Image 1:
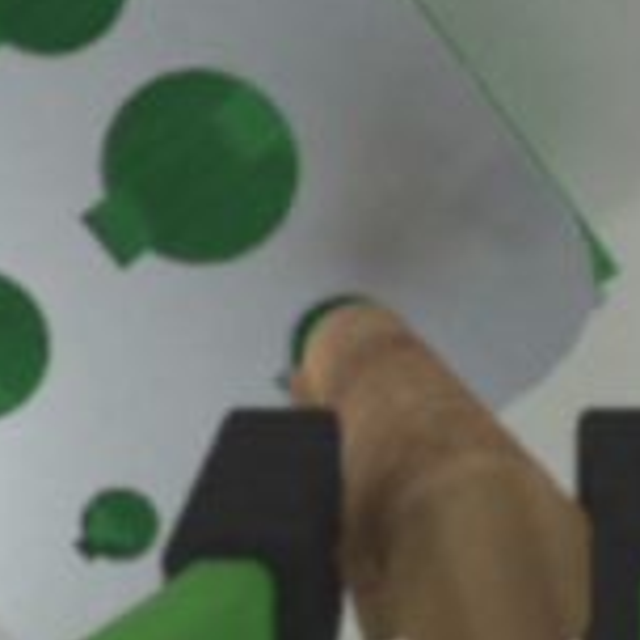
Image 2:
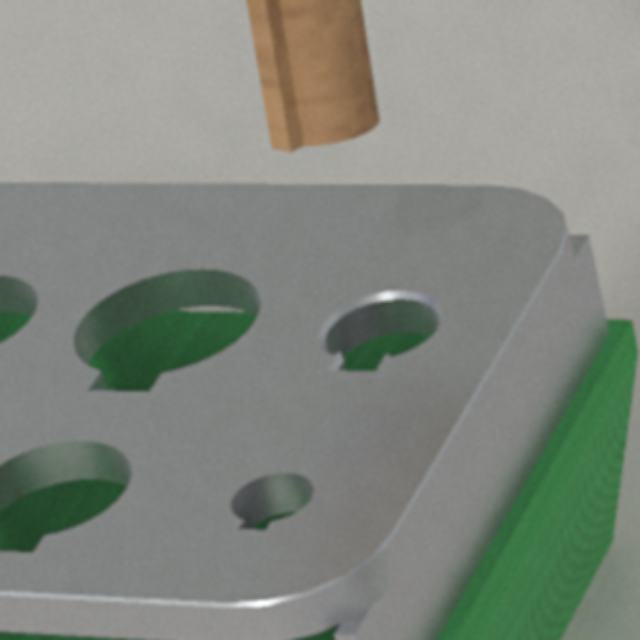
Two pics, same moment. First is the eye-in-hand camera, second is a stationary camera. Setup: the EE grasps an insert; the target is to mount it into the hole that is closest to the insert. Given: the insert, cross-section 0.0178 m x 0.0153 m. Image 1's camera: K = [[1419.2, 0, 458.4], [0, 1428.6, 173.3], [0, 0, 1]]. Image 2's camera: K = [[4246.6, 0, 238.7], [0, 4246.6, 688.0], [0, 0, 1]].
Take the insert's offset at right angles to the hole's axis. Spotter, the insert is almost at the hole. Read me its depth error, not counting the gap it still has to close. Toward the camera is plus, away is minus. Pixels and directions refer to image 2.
-8 mm
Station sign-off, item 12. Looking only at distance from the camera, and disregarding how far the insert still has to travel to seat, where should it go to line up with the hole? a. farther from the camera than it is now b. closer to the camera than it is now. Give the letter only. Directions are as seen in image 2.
b
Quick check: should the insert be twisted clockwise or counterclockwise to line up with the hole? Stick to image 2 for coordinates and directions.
counterclockwise
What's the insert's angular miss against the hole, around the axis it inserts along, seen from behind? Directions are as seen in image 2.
21 degrees clockwise
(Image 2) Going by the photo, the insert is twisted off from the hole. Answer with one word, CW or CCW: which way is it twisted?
CW
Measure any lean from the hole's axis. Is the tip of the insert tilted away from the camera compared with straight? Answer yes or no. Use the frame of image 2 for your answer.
no
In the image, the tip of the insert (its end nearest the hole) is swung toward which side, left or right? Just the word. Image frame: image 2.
left
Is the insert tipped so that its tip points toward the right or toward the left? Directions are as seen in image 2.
Its tip points toward the left.
